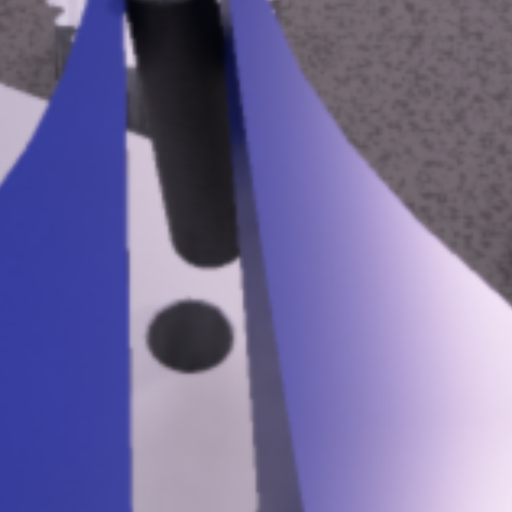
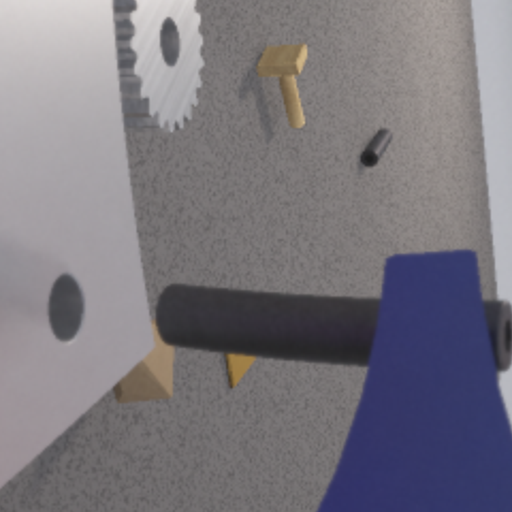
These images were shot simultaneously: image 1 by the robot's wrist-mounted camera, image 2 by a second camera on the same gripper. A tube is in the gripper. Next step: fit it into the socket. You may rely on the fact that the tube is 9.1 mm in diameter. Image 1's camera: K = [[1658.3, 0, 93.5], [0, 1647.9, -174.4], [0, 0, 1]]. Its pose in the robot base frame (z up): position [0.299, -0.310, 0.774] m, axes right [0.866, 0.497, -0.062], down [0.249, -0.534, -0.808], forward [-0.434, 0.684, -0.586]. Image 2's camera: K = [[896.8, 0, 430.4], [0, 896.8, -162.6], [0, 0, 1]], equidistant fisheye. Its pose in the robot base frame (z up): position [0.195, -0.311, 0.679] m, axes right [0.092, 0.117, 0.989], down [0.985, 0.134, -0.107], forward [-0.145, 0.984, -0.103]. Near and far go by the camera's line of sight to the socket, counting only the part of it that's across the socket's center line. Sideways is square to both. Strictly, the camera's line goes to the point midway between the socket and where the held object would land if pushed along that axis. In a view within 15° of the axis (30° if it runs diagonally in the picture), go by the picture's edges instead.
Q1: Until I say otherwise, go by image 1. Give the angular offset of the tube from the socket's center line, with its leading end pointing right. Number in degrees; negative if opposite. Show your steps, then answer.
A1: Leading end at (210, 233)
30 mm back along its center line: (183, 72)
If it were straight, that would be at (204, 40)
The difference has a component of 22.3 px left
At about 9.87 px/mm, that's 22.3 / 9.87 = 2.3 mm
Its rear end leans asin(2.3 / 30) = 4° that way, so its leading end points right
Answer: +4

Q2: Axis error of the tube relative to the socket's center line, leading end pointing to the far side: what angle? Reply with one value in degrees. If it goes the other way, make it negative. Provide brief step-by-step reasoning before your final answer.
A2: Leading end at (210, 233)
30 mm back along its center line: (183, 72)
If it were straight, that would be at (204, 40)
The difference has a component of 28.8 px to the near side
At about 6.86 px/mm, that's 28.8 / 6.86 = 4.2 mm
Its rear end leans asin(4.2 / 30) = 8° that way, so its leading end points to the far side
Answer: +8

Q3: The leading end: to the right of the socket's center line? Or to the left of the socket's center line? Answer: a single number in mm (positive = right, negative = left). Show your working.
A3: Leading end at (210, 233), socket at (190, 335)
Gap along the axis ≈ 14.8 mm
Pushed straight in, it lands at (213, 315)
Its miss has a component of 23.7 px right
Scale that way ≈ 8.51 px/mm
Offset = 23.7 / 8.51 = 2.8 mm
Answer: +2.8

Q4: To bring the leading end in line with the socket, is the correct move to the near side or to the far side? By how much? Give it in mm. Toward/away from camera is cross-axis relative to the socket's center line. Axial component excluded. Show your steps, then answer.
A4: Image 1: leading end at (210, 233), socket at (190, 335)
Image 2: leading end at (173, 314), socket at (67, 308)
Let g be the gap along the axis, d the offset away from image 1's camera, and s the offset to the right in image 1
s ≈ 2.8 mm
In image 1 it looks 11.0 mm out along the axis: 0.6 g + 0.8 d - 0.01 s = 11.0
In image 2 it looks 14.7 mm out along the axis: 0.86 g + 0.32 d + 0.39 s = 14.7
Solving: g = 14.8 mm, d = 2.7 mm
Answer: 2.7 mm to the near side
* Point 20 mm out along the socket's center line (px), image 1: (184, 222)
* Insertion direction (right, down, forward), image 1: [0.06, 0.81, 0.59]
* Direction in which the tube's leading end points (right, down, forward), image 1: [0.14, 0.71, 0.69]
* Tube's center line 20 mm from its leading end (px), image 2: (304, 328)
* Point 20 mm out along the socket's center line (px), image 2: (197, 318)
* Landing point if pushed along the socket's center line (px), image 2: (80, 307)
